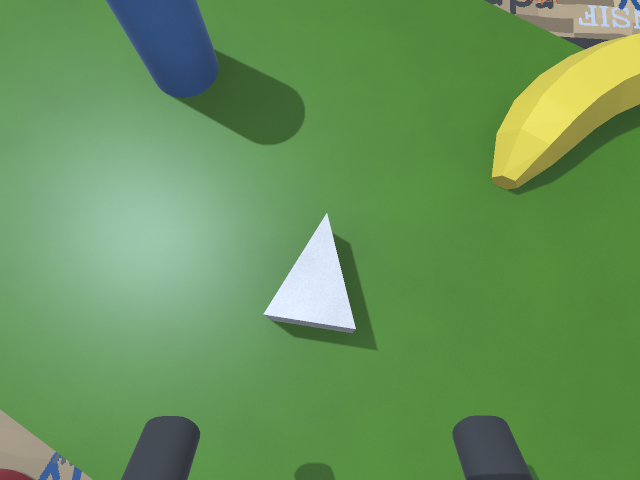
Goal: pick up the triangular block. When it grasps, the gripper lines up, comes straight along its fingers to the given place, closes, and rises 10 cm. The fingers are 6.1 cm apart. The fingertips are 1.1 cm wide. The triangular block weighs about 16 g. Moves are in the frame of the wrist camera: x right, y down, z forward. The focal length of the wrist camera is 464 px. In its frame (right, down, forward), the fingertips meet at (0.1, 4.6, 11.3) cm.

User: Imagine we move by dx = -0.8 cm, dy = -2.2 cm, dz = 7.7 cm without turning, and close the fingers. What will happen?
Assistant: It's held firmly, and lifts cleanly.
